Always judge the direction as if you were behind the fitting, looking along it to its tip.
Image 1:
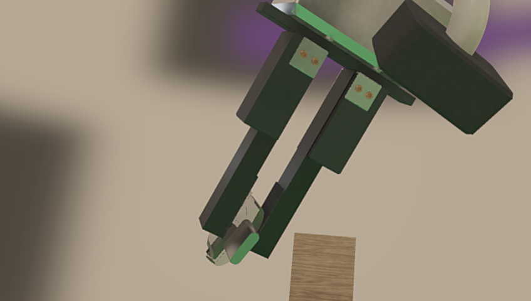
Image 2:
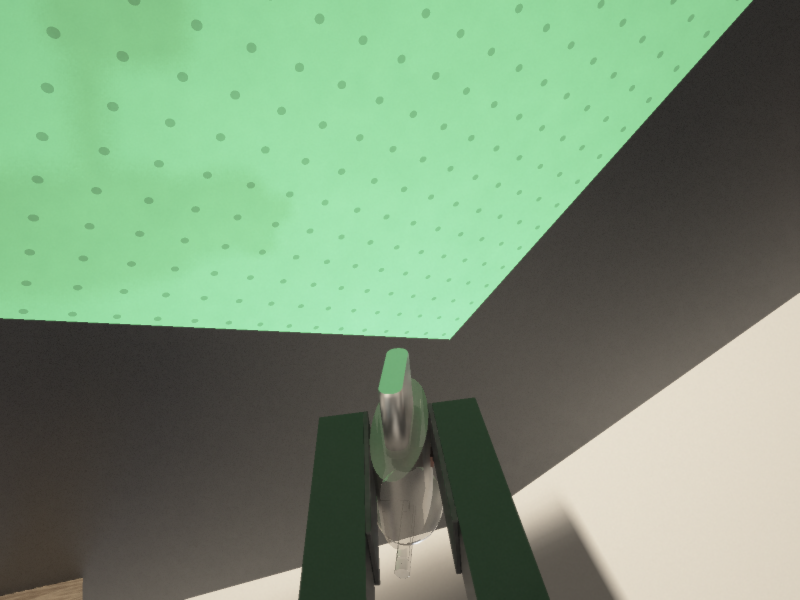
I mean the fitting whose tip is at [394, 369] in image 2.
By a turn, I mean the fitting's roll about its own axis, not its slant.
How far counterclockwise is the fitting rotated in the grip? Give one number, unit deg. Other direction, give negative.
+10.5
